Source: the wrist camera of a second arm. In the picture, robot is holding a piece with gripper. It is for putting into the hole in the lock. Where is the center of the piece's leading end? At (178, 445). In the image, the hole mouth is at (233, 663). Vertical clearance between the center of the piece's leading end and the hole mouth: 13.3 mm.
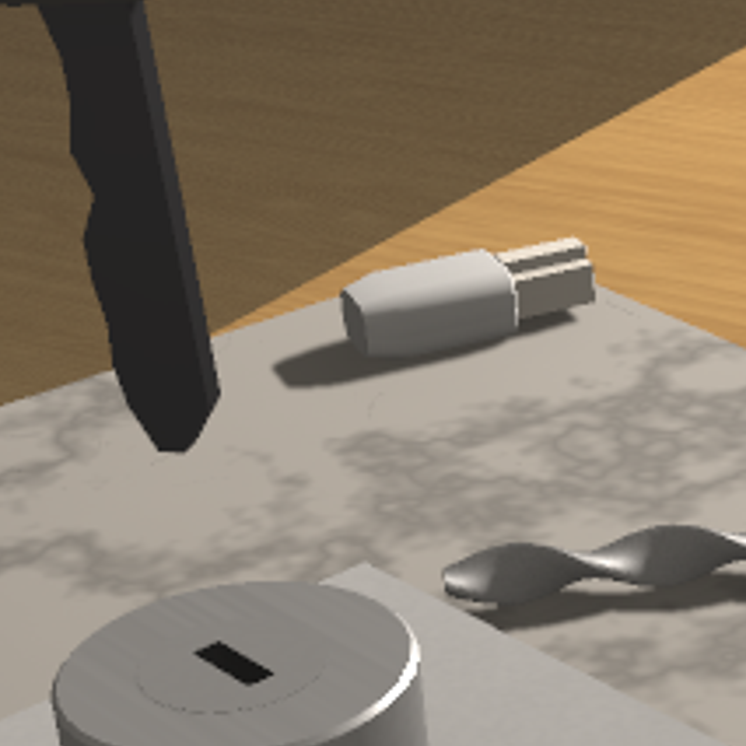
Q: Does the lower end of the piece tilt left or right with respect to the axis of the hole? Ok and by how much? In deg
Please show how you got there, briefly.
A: Lower end at (178, 445)
20 mm back along its center line: (110, 122)
If it were straight, that would be at (124, 116)
The difference has a component of 15.2 px left
At about 17.68 px/mm, that's 15.2 / 17.68 = 0.9 mm
Its upper end leans asin(0.9 / 20) = 3° that way, so its lower end points right
=> 3° right

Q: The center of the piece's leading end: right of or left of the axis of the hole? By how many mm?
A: 1.2 mm left

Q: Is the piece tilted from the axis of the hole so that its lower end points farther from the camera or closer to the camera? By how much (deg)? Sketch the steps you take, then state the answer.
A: Lower end at (178, 445)
20 mm back along its center line: (110, 122)
If it were straight, that would be at (124, 116)
The difference has a component of 2.9 px closer to the camera
At about 5.16 px/mm, that's 2.9 / 5.16 = 0.6 mm
Its upper end leans asin(0.6 / 20) = 2° that way, so its lower end points farther from the camera
=> 2° farther

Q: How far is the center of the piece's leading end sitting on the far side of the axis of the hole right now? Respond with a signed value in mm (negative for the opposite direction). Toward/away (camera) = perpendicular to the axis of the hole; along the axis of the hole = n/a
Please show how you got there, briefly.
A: Lower end at (178, 445), hole at (233, 663)
Gap along the axis ≈ 13.3 mm
Pushed straight in, it lands at (209, 637)
Its miss has a component of 29.5 px farther from the camera
Scale that way ≈ 7.32 px/mm
Offset = 29.5 / 7.32 = 4.0 mm
=> 4.0

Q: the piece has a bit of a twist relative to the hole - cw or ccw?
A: ccw

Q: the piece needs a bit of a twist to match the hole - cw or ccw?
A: cw
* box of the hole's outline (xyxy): [191, 641, 276, 687]
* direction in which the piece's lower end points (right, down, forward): [0.15, 0.78, 0.61]
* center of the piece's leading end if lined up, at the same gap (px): (202, 469)
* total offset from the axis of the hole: 4.2 mm
